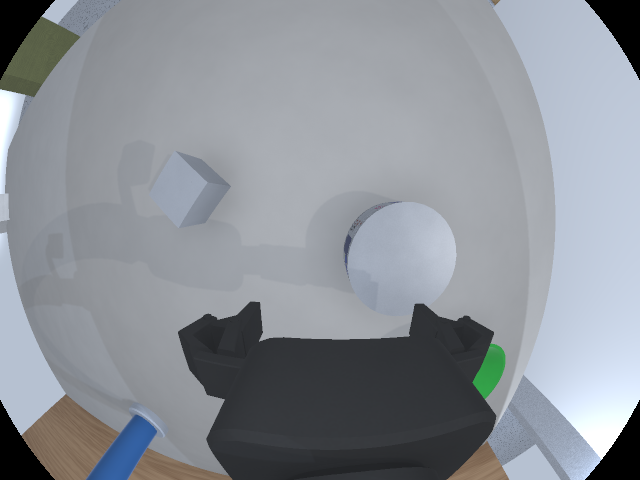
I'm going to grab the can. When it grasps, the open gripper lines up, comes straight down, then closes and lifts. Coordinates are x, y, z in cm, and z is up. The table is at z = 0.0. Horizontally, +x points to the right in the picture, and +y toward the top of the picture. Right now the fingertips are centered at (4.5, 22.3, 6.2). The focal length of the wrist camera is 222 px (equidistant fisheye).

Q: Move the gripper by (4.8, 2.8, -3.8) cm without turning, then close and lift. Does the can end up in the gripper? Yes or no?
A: Yes
